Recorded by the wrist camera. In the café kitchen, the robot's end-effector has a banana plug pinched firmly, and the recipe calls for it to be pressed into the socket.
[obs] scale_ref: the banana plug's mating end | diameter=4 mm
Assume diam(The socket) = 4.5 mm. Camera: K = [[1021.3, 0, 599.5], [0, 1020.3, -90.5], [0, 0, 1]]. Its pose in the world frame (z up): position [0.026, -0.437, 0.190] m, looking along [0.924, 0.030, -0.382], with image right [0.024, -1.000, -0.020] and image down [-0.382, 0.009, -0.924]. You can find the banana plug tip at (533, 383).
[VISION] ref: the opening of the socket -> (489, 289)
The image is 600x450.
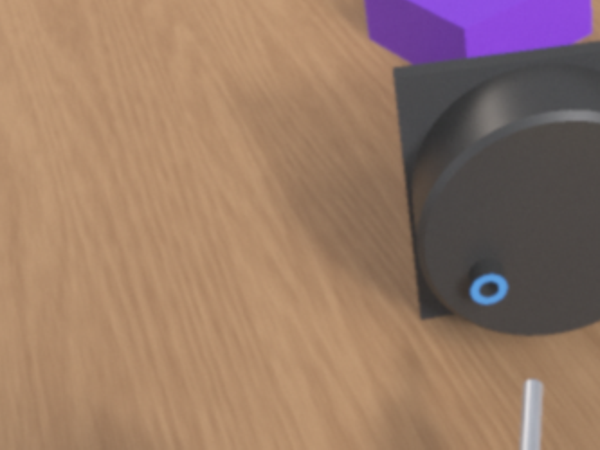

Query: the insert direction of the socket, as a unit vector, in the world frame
[0.97, 0.24, 0.00]
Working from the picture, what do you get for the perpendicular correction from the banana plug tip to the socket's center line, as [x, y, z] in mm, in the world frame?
[-1.3, 5.2, 1.6]
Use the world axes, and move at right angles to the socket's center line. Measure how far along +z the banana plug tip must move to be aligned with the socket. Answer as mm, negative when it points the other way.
1.6
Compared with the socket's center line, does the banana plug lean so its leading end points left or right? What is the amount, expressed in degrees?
13 deg right
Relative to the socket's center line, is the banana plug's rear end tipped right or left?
left
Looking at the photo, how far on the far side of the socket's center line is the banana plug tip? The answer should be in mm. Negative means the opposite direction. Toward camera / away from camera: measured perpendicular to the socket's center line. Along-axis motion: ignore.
2.1
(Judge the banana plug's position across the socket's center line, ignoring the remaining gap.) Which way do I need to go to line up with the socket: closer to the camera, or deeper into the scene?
Closer to the camera.
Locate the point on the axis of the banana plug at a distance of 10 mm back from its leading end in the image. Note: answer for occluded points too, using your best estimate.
(530, 432)
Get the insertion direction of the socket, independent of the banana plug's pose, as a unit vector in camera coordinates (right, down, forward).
[-0.22, -0.37, 0.90]
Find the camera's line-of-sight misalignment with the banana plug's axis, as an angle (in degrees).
55
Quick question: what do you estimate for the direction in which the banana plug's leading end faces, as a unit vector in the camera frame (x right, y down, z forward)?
[-0.01, -0.51, 0.86]
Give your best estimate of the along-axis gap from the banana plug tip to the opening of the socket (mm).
25.6
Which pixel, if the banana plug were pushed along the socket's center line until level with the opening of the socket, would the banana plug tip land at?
(514, 290)
